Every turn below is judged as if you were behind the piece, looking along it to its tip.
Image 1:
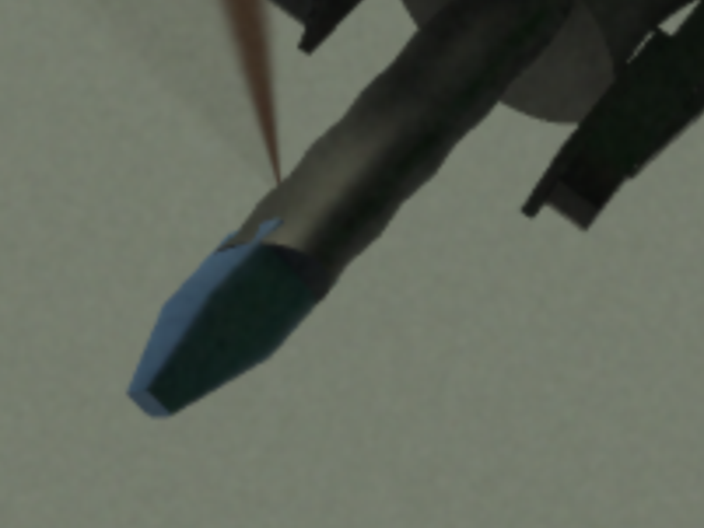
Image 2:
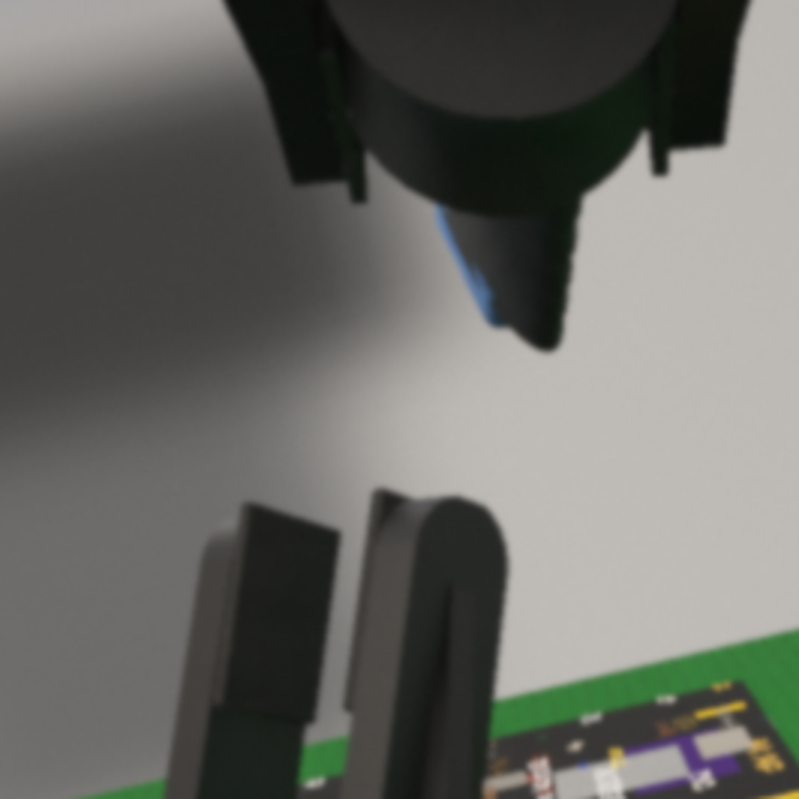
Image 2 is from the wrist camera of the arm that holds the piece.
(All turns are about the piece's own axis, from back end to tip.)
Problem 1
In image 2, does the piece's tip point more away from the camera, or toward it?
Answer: Away

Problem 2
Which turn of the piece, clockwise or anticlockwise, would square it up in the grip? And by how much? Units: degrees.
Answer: Clockwise, 21 degrees
